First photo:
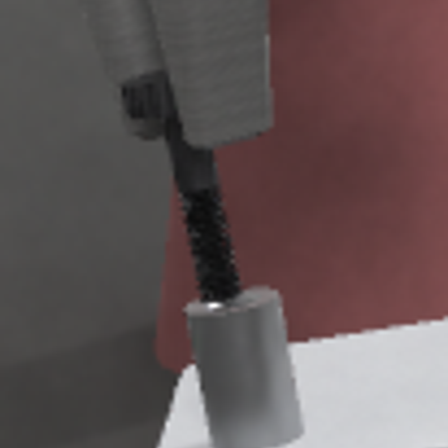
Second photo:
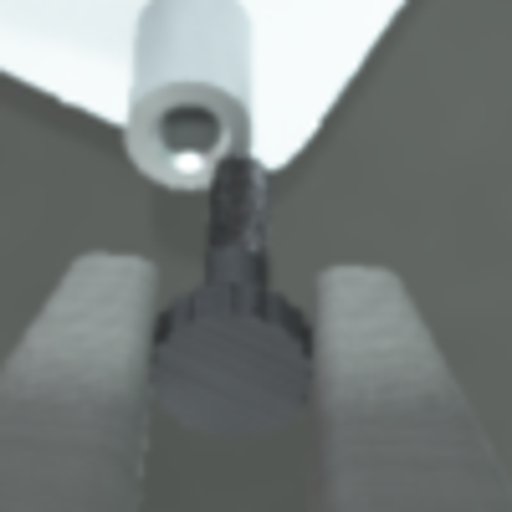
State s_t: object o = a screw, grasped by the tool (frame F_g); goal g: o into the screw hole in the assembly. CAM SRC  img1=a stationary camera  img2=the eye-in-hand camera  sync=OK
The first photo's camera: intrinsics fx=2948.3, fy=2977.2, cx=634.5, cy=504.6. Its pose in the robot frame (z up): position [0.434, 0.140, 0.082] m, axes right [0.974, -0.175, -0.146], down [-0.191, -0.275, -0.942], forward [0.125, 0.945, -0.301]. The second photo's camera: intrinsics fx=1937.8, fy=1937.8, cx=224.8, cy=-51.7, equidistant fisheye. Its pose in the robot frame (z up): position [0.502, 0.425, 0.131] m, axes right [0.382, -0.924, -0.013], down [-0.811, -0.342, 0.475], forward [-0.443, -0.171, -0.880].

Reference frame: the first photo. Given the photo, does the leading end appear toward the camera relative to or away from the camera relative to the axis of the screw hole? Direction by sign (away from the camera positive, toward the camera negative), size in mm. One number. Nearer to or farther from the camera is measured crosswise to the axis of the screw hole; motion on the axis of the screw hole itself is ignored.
-4.0
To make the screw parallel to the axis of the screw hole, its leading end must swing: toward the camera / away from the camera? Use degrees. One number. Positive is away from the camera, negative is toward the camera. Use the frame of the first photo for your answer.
+1
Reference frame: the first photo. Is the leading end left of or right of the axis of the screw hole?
left
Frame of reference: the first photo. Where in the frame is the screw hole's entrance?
(232, 301)
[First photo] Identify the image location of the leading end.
(222, 298)
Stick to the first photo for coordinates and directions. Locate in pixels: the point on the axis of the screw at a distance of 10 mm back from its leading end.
(198, 187)
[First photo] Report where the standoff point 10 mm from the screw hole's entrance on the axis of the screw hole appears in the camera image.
(210, 192)
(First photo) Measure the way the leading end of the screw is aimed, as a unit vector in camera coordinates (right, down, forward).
[0.16, 0.94, 0.29]
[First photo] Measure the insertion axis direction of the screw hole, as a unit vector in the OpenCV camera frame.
[0.15, 0.94, 0.30]
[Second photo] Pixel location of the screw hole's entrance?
(189, 135)
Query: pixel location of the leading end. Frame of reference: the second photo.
(241, 176)
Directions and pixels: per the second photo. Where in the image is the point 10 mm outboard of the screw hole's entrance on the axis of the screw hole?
(185, 226)
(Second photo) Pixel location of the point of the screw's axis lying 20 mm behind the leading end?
(231, 377)
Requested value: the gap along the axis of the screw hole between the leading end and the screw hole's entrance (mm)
1.3 mm
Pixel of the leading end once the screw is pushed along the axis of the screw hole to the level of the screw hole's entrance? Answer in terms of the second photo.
(241, 164)
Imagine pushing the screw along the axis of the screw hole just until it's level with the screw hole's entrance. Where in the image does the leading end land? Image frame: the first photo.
(224, 312)
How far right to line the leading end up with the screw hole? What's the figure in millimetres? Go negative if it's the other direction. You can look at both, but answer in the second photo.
-3.5
